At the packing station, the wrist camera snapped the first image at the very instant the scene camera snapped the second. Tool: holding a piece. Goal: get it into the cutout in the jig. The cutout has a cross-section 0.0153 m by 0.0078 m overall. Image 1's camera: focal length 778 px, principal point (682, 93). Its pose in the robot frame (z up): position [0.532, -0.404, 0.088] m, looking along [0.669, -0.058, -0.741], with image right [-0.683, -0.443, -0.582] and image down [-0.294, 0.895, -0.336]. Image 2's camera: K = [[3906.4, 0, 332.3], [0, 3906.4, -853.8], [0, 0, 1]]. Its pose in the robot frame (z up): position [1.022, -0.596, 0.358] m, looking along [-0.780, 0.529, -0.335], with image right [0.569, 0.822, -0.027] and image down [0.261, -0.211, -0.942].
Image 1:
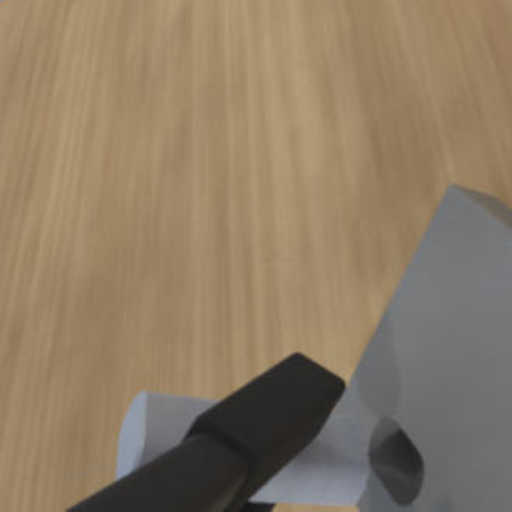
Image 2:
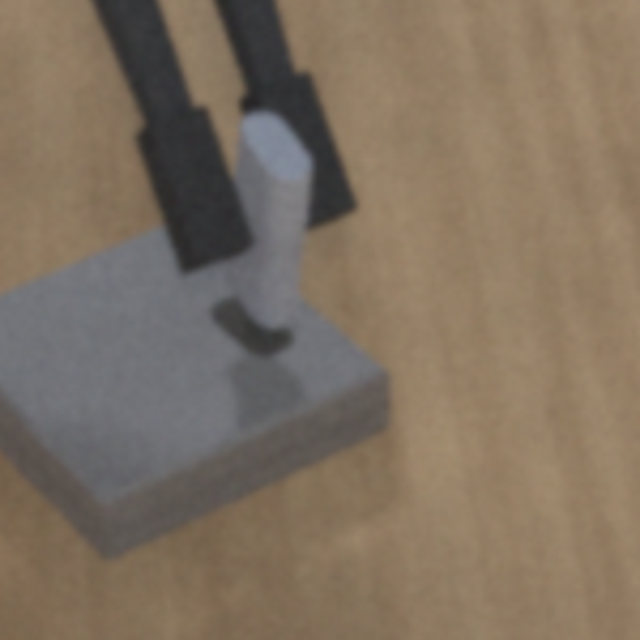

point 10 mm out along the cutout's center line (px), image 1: (332, 461)

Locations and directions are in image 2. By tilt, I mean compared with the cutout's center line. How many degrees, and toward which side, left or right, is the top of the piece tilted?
6 degrees, right

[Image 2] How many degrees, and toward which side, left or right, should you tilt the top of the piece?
6 degrees, left
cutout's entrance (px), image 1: (395, 460)
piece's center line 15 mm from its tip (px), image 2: (268, 215)

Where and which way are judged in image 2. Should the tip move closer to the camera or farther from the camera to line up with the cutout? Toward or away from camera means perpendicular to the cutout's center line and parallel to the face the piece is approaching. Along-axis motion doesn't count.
farther

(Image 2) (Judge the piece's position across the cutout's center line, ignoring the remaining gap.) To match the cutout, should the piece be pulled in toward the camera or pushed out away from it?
Pushed out
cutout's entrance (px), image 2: (252, 325)
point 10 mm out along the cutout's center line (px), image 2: (249, 267)

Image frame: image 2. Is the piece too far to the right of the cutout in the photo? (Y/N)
Y

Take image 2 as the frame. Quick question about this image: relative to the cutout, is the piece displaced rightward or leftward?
It's displaced rightward.
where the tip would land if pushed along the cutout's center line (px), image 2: (261, 328)
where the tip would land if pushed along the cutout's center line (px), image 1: (388, 459)
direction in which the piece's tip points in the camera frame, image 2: [-0.08, 0.88, 0.46]

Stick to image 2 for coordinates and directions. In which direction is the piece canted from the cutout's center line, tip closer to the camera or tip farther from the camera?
farther

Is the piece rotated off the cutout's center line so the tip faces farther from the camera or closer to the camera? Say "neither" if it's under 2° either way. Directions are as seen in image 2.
farther
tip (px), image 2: (260, 295)
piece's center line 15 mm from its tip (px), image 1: (243, 450)
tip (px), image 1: (353, 459)

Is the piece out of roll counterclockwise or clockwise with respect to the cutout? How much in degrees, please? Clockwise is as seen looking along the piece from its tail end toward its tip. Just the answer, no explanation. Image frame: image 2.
6° clockwise
